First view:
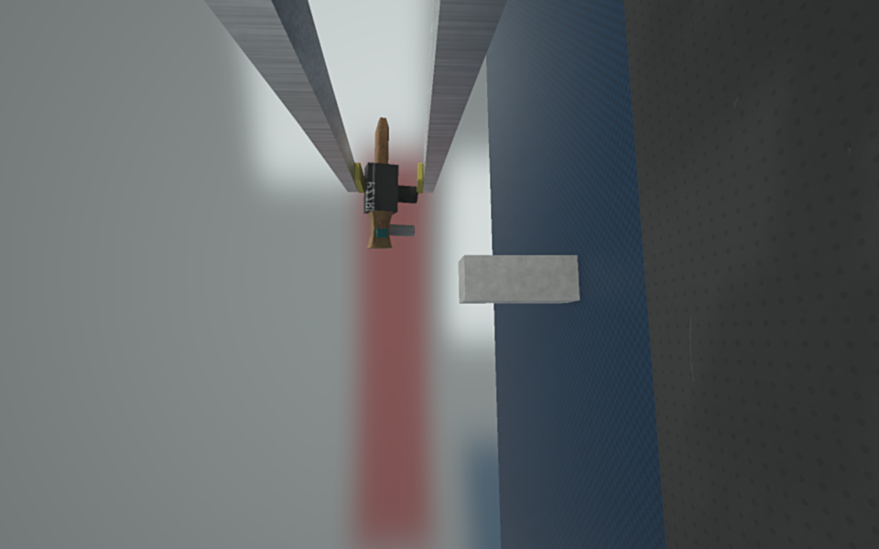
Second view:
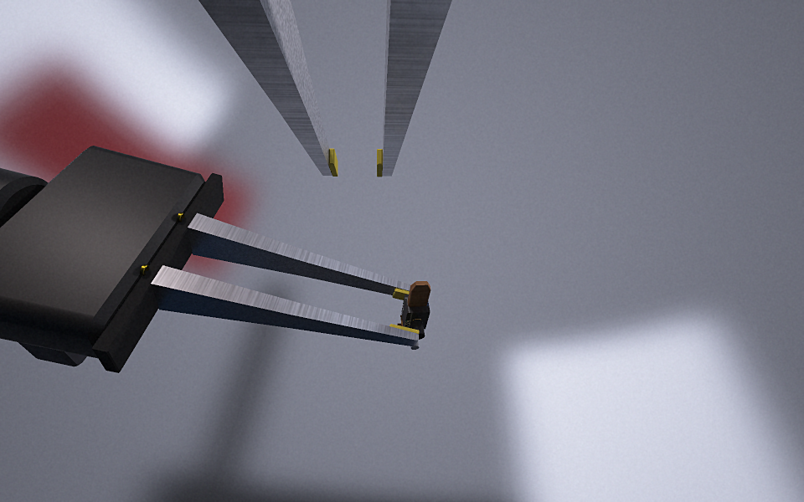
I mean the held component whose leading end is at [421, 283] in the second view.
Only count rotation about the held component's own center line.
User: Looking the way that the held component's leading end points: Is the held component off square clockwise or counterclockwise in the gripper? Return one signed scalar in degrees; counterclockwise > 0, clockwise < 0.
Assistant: -12
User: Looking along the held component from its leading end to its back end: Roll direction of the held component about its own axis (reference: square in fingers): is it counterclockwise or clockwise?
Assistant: Counterclockwise
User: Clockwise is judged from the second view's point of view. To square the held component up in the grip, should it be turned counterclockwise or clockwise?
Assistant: Clockwise
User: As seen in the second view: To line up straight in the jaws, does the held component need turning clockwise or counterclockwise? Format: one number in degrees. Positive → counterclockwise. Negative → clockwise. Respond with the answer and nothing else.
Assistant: -12
